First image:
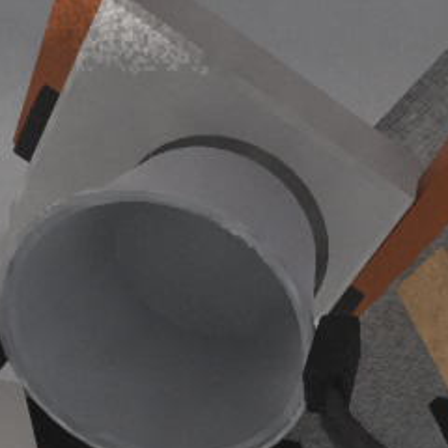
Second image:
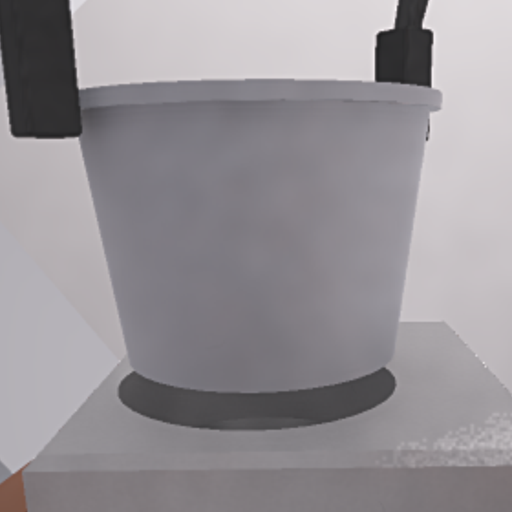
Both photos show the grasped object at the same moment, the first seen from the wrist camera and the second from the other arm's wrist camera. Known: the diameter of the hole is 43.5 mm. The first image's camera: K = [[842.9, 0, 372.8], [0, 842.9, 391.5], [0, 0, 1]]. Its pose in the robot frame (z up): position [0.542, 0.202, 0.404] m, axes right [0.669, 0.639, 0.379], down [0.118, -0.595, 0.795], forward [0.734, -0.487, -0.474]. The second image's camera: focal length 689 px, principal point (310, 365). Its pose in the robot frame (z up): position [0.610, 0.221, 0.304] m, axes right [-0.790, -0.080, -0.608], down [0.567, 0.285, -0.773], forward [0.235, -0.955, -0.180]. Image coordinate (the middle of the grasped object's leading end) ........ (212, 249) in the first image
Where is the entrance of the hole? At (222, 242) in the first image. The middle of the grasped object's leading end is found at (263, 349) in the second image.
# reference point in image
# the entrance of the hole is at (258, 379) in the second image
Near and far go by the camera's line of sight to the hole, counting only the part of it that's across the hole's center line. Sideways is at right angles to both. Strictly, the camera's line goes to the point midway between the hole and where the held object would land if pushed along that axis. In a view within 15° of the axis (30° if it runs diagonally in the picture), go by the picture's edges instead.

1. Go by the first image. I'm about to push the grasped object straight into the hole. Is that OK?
Yes. It's lined up and straight, so push it straight in.
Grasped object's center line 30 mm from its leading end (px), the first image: (168, 325)
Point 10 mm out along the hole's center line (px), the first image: (209, 264)
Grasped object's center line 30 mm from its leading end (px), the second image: (256, 149)
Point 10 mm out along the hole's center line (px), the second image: (256, 318)
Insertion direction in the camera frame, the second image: [0.01, 0.96, 0.29]
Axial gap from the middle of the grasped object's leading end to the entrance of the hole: 5.0 mm
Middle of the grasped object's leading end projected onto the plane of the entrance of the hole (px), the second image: (264, 379)
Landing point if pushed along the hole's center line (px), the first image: (219, 239)
